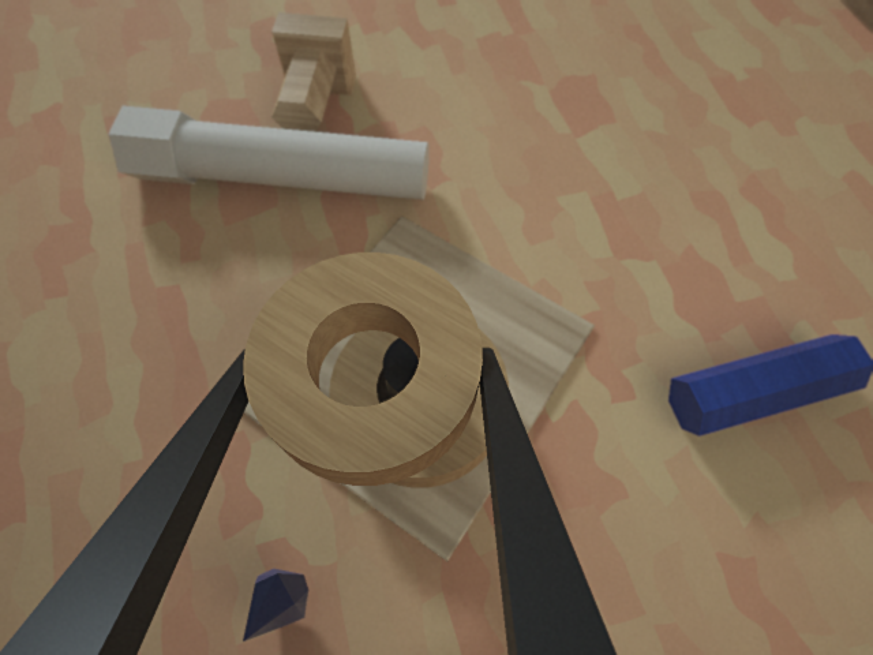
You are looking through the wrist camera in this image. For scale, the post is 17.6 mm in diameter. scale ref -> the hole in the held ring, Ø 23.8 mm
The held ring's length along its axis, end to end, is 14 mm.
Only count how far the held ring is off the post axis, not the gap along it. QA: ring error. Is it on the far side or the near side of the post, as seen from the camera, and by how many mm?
Near side, 4.9 mm
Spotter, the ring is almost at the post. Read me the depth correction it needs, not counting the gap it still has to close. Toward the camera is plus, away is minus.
-4.9 mm
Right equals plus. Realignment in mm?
11.7 mm
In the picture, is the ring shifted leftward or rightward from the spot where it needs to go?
It's shifted leftward.
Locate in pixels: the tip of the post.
x=417, y=363
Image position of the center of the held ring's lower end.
x=370, y=376
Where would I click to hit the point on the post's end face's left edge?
x=383, y=370
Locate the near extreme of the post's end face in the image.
x=423, y=396
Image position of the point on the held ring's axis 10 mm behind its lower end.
x=365, y=359
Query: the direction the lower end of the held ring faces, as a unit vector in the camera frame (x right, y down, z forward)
[0.00, 0.44, 0.90]
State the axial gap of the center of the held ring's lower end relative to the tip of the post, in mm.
9.3 mm
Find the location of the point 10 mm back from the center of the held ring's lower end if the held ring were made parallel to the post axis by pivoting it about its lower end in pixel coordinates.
x=365, y=359
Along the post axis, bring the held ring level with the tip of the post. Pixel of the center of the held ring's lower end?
x=374, y=390
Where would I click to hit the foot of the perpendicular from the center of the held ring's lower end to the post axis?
x=416, y=349
